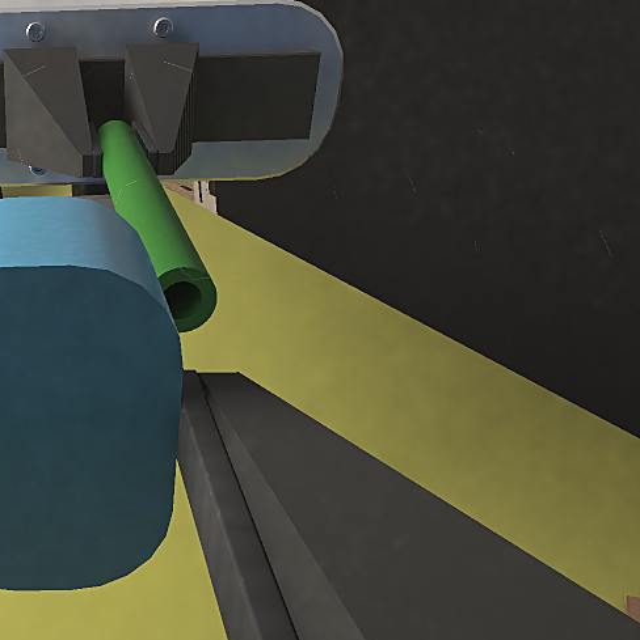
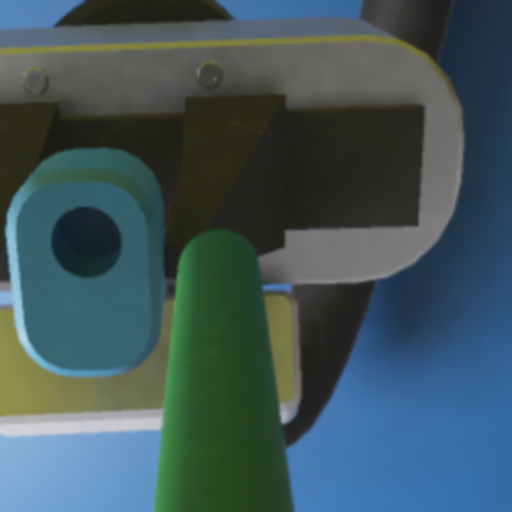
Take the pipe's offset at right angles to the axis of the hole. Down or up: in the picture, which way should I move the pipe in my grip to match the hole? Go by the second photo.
down

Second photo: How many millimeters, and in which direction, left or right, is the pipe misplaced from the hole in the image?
17.4 mm, right

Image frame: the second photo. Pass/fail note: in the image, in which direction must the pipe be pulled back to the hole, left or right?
Left
